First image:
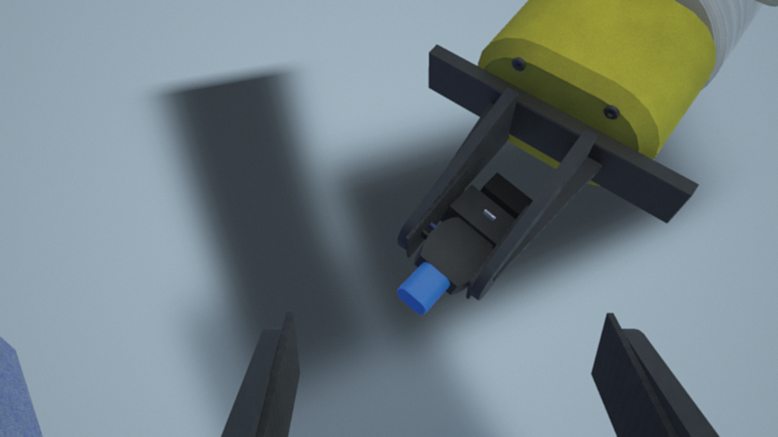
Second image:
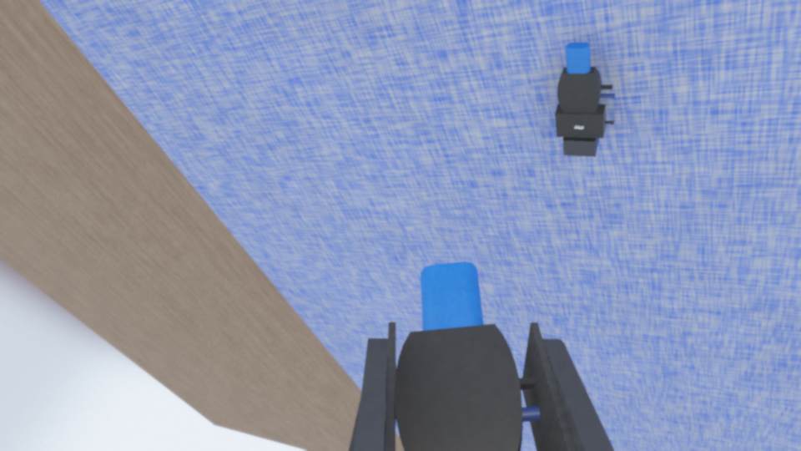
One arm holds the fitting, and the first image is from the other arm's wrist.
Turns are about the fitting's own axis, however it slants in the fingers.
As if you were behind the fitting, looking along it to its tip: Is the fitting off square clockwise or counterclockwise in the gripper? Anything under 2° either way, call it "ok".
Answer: counterclockwise

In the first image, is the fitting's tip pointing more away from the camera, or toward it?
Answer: toward

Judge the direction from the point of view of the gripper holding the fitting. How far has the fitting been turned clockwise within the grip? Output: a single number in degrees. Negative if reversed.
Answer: -10

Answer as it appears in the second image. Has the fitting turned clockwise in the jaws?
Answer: no

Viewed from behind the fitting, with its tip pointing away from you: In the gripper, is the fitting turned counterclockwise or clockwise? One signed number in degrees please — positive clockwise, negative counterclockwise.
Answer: -10
